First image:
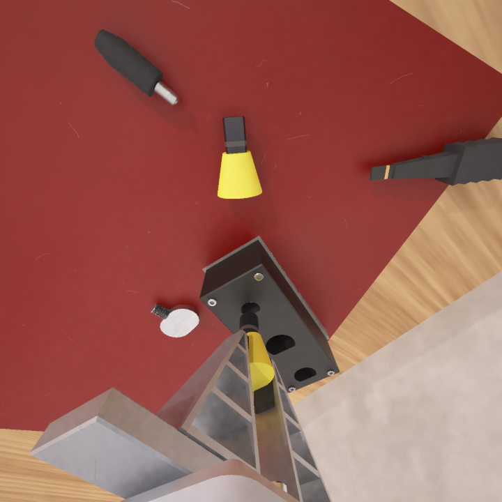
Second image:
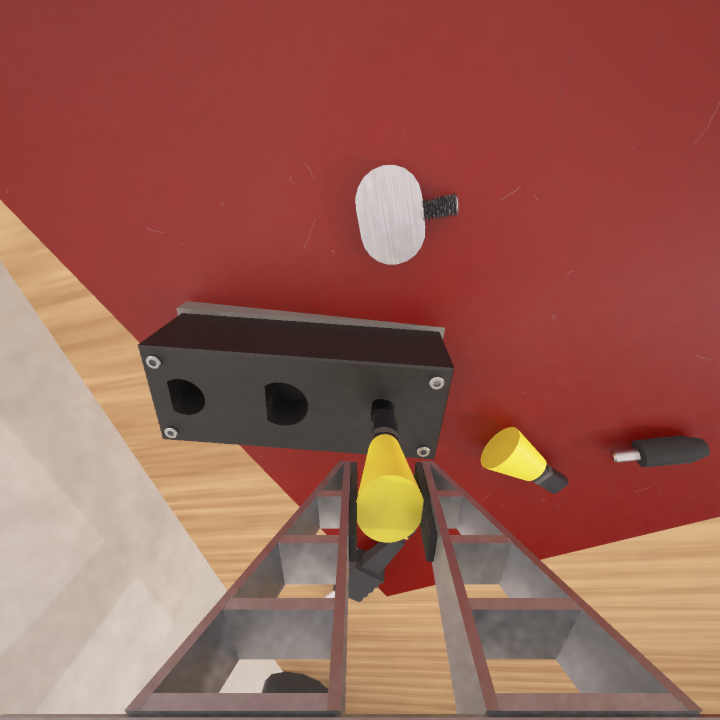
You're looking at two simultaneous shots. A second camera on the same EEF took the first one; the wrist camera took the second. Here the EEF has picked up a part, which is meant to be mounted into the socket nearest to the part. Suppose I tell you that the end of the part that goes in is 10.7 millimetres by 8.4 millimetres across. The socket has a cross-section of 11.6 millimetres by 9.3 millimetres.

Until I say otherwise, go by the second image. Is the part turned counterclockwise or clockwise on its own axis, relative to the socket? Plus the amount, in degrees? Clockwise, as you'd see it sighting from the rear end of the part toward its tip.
counterclockwise, 3.6°

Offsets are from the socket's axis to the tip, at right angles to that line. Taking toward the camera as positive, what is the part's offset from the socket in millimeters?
1.4 mm
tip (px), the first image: x=249, y=318
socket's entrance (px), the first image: x=250, y=309
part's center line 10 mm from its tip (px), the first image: x=248, y=331
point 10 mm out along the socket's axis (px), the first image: x=251, y=322
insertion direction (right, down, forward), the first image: [-0.04, -0.45, 0.89]
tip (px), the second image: x=381, y=420
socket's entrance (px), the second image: x=380, y=412
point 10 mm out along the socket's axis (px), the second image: x=381, y=429
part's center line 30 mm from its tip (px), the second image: x=387, y=488
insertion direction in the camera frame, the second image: [0.04, -0.46, 0.89]
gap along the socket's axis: 6.6 mm
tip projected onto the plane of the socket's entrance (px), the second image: x=381, y=409
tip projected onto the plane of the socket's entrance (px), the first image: x=248, y=310

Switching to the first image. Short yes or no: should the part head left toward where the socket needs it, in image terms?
No
